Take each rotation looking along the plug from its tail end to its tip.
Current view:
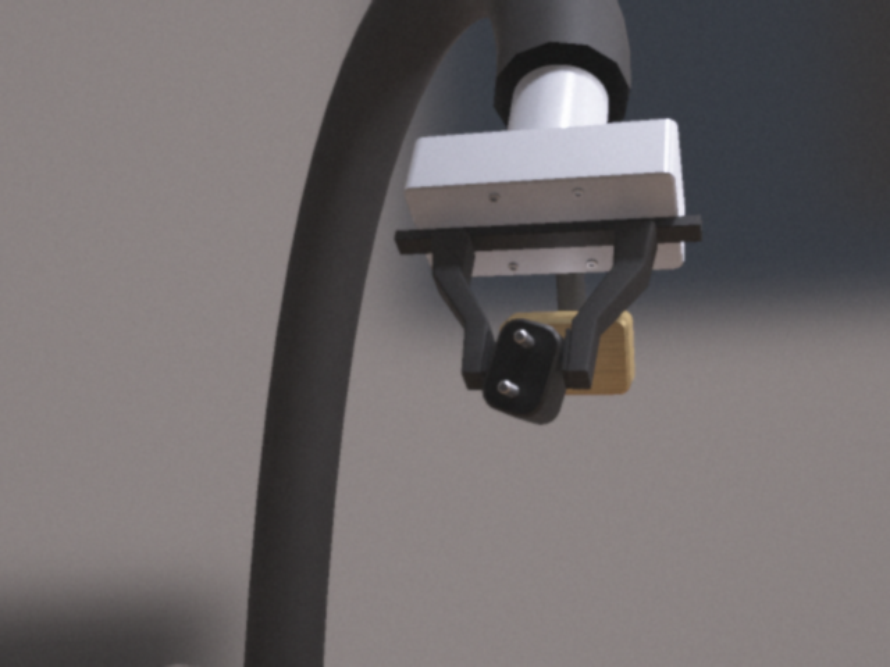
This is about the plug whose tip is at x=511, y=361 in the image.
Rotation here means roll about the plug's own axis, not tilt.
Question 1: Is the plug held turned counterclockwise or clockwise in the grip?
Counterclockwise
